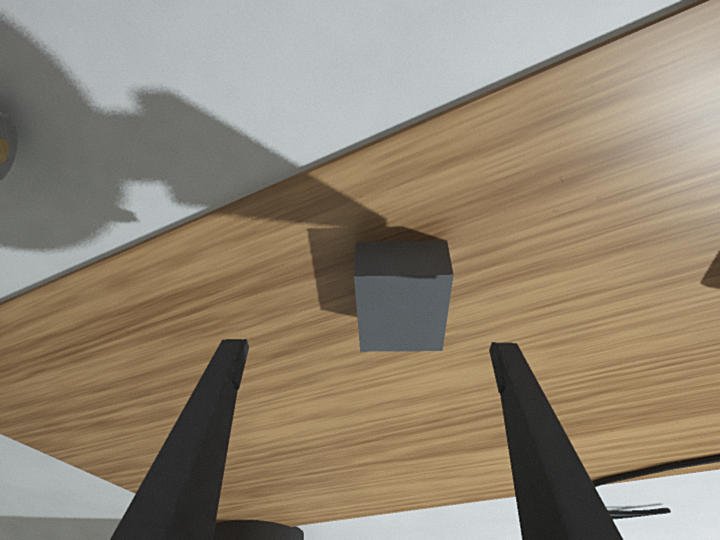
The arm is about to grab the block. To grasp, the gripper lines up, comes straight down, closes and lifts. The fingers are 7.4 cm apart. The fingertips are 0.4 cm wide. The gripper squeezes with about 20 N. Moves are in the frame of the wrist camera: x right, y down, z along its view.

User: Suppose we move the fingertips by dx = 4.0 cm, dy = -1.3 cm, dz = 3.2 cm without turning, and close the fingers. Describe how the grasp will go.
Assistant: A finger hits the block on the way in.

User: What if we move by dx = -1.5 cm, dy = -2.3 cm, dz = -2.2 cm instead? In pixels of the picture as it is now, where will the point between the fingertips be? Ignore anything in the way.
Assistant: (312, 270)

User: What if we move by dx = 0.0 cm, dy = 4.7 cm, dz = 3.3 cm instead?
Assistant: (366, 452)

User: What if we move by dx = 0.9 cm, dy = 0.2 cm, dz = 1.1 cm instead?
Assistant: (395, 344)
